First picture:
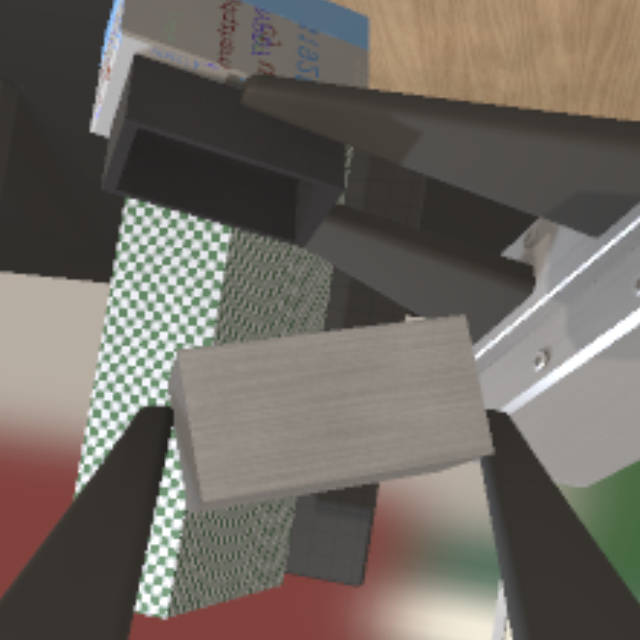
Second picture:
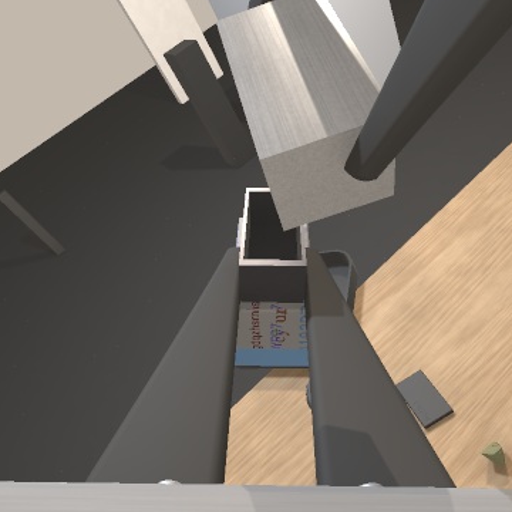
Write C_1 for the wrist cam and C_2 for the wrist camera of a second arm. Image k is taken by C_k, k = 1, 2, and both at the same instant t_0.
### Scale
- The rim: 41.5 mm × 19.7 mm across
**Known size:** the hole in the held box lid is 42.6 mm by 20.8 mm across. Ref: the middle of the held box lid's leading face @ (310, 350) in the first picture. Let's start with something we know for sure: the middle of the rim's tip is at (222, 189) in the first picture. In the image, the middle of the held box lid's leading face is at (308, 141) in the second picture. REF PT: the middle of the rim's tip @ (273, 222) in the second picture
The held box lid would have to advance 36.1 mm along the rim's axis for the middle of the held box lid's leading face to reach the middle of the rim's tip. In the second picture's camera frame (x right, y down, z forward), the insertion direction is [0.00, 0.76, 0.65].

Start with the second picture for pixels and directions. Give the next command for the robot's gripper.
Tilt the held box lid's back end 11.5° right and 18.8° away from the camera, pivoting on its leading end. Roll it 12.4° clockwise, as seen from its back end. Move the held box lid 9.1 mm left and 14.6 mm away from the camera. Then slide it straight on.
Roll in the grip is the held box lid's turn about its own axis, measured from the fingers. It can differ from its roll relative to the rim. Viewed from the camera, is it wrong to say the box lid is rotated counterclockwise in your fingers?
Yes
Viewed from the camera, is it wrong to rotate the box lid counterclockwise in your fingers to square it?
No
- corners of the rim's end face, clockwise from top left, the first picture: (124, 118), (345, 188), (303, 248), (100, 189)
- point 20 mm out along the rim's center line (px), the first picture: (215, 276)
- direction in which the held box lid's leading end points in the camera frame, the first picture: [-0.18, -0.98, 0.12]
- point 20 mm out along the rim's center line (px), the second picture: (273, 168)
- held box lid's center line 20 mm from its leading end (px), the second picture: (295, 73)
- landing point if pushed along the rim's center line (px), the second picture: (301, 252)
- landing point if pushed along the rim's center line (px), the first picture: (314, 184)
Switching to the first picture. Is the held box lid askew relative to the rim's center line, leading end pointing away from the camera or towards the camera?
towards
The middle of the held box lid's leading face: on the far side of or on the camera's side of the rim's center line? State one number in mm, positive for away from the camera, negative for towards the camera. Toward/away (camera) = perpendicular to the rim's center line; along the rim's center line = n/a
-3.2
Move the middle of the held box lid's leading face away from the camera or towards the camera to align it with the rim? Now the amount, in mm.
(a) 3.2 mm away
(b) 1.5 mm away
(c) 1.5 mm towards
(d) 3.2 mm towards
a
